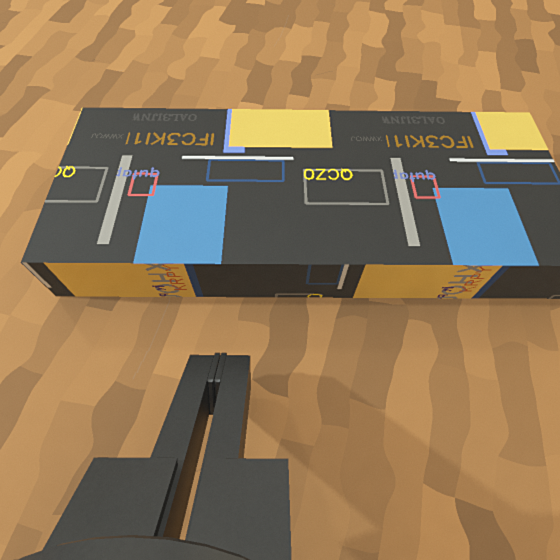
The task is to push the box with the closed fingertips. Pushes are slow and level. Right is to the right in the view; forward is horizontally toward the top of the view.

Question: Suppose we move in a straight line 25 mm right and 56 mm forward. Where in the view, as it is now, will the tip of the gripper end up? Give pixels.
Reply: (293, 232)

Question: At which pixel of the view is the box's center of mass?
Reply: (309, 198)

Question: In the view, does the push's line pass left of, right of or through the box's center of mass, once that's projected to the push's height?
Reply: Through it

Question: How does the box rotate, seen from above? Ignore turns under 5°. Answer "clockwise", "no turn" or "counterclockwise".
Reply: no turn
